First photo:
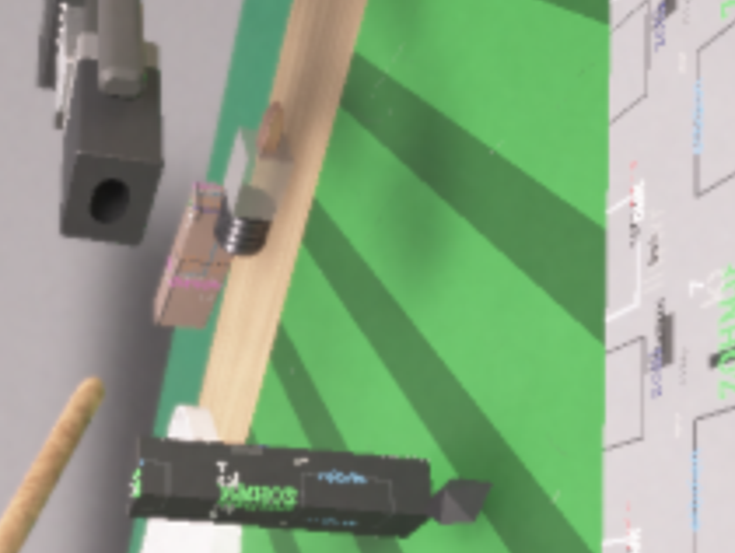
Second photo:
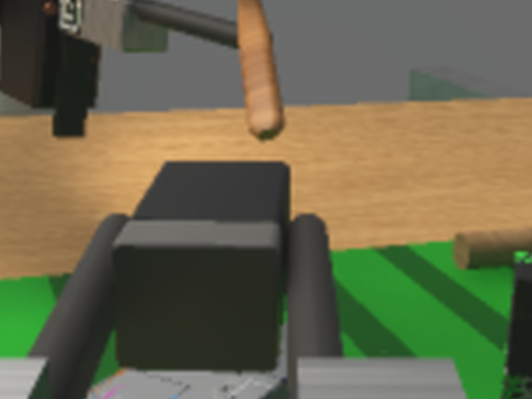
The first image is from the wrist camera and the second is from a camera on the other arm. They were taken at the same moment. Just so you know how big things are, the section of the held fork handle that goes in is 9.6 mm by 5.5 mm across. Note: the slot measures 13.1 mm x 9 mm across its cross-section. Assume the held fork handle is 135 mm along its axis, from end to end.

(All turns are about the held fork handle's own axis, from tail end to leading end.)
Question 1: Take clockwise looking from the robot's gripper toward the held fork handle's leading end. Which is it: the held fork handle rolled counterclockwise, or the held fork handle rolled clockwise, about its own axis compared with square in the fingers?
Clockwise
